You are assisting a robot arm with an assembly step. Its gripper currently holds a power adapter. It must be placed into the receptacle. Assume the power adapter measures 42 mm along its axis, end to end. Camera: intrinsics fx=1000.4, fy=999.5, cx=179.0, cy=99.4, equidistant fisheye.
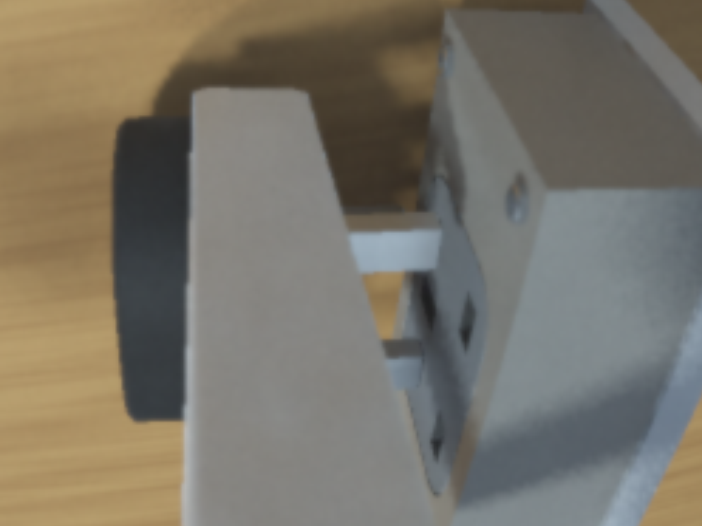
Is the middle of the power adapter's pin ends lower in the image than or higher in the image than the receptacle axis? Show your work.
Leading end at (416, 261), receptacle at (438, 336)
Gap along the axis ≈ 3.2 mm
Pushed straight in, it lands at (438, 261)
Its miss has a component of 74.9 px toward the top of the picture
Scale that way ≈ 6.95 px/mm
Offset = 74.9 / 6.95 = 10.8 mm
Final answer: Higher
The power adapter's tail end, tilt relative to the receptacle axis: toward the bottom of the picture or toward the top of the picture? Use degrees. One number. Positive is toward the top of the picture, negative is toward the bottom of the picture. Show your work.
Leading end at (416, 261)
30 mm back along its center line: (206, 270)
If it were straight, that would be at (206, 262)
The difference has a component of 7.7 px toward the bottom of the picture
At about 7.1 px/mm, that's 7.7 / 7.1 = 1.1 mm
Its tail end leans asin(1.1 / 30) = 2° that way, so its leading end points toward the top of the picture
Final answer: -2
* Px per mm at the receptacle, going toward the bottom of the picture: 6.9
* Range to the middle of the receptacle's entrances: 14.5 cm
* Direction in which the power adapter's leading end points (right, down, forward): [1.00, -0.03, -0.02]
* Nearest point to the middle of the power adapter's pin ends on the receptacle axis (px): (417, 337)
